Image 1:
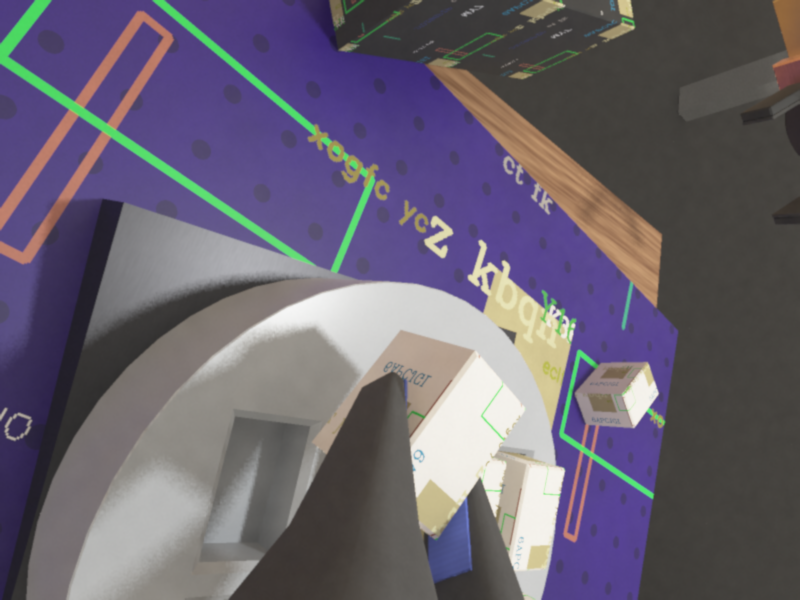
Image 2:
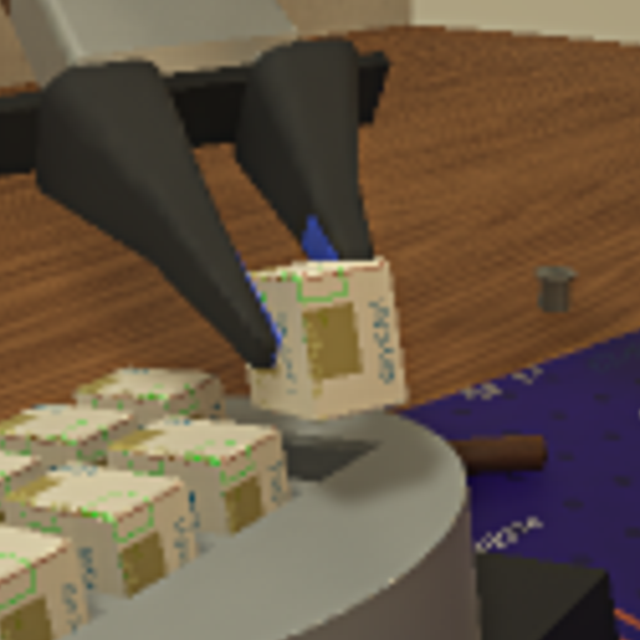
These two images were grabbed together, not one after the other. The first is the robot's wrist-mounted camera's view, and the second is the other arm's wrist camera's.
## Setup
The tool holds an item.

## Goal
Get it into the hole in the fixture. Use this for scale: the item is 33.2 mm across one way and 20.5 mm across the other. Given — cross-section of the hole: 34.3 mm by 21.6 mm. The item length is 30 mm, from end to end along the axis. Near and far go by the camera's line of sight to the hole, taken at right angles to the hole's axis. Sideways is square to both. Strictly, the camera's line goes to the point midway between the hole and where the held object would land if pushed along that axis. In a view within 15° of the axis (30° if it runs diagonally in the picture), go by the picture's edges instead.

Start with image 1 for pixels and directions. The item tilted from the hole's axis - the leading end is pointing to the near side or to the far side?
far side
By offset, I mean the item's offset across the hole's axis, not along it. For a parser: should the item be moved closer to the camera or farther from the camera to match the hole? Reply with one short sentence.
It should be moved closer to the camera.
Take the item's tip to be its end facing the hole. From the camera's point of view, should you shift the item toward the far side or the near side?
The near side
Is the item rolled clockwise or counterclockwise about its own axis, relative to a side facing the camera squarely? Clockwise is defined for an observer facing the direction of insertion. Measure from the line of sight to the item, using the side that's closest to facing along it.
clockwise
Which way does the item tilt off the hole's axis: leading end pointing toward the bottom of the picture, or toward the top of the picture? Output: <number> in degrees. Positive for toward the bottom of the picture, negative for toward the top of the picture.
-6
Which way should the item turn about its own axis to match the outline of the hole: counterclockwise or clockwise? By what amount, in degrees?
counterclockwise, 27 degrees
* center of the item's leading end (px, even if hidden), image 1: (382, 408)
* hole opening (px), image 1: (261, 492)
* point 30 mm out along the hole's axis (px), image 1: (327, 536)
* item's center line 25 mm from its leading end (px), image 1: (444, 439)
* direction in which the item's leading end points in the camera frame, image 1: [-0.53, -0.11, 0.84]
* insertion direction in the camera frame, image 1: [-0.63, -0.06, 0.77]
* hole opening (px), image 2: (286, 454)
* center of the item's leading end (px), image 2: (327, 406)
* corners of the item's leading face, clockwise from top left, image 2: (257, 407), (334, 391), (402, 404), (319, 423)
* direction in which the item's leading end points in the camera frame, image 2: [0.16, 0.97, 0.17]
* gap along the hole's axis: 19 mm
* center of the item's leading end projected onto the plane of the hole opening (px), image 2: (339, 491)
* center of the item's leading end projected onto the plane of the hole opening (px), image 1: (338, 394)
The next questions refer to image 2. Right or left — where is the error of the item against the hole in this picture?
Right
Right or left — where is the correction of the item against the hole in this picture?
Left
